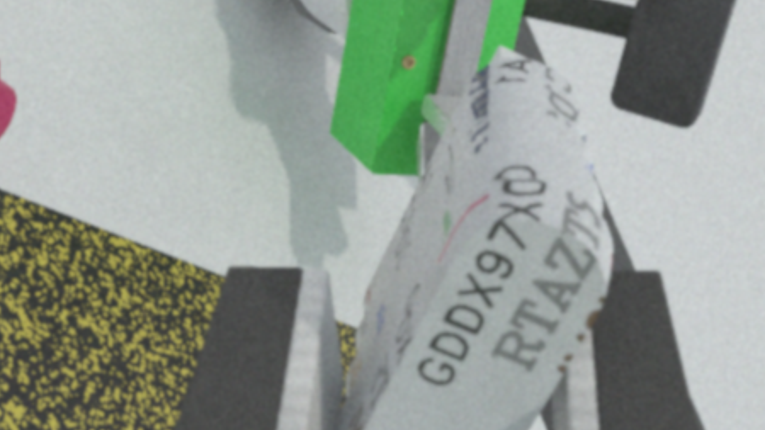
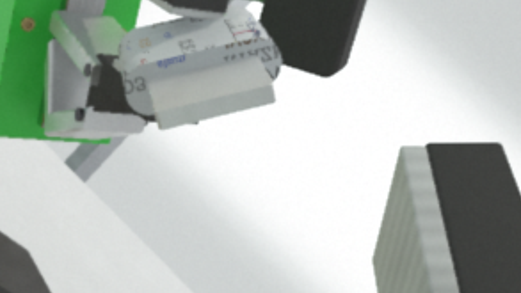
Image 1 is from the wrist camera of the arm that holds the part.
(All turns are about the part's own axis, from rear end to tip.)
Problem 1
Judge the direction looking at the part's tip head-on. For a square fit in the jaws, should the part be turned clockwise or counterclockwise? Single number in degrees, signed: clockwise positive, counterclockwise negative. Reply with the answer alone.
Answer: 25

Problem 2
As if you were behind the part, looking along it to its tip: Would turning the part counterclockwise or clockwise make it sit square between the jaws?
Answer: Counterclockwise

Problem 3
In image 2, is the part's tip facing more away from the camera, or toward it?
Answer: Toward

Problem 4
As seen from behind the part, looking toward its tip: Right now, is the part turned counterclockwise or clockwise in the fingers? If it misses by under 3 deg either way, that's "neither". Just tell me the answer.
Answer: Clockwise

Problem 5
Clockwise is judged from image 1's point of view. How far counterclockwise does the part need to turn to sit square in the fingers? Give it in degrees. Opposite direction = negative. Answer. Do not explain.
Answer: 25
